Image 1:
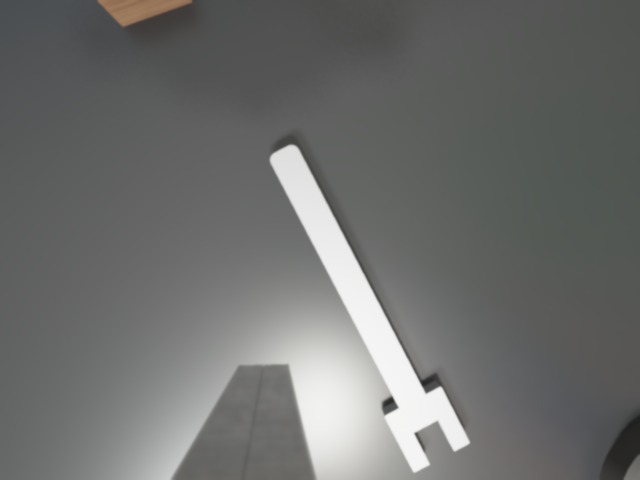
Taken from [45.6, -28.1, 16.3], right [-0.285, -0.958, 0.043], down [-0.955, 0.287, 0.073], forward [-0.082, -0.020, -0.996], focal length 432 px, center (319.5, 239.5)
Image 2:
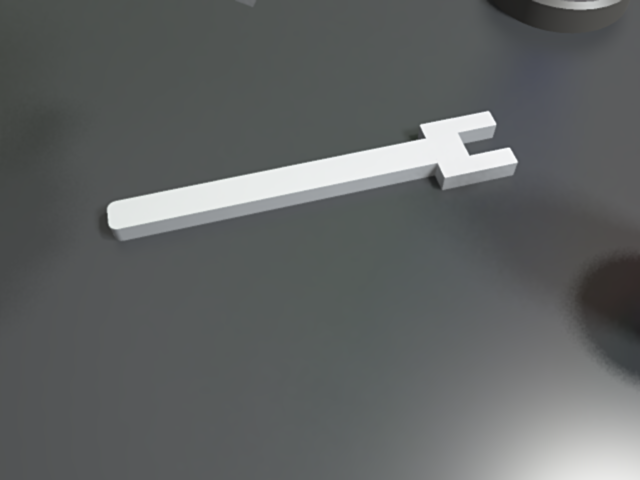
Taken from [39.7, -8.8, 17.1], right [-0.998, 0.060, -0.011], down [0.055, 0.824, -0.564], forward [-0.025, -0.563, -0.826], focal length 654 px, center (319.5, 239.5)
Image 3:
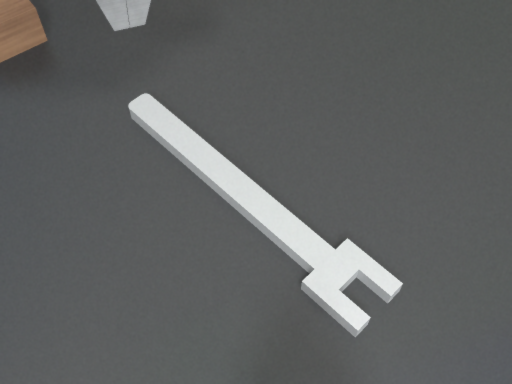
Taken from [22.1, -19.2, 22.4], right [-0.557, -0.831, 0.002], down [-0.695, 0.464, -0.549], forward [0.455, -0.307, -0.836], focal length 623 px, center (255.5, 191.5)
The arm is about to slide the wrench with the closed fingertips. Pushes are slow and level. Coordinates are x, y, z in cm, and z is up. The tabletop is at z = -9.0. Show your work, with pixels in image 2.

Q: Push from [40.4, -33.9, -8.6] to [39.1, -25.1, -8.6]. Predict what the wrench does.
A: Center of mass: [331, 177]
Path: [284, 126] to [318, 262]
Looking along the push, its line passes 1.7 cm right of the center of mass.
Pushing on the right turns it counterclockwise.
Answer: It slides, and turns counterclockwise by about 35° (seen from above).
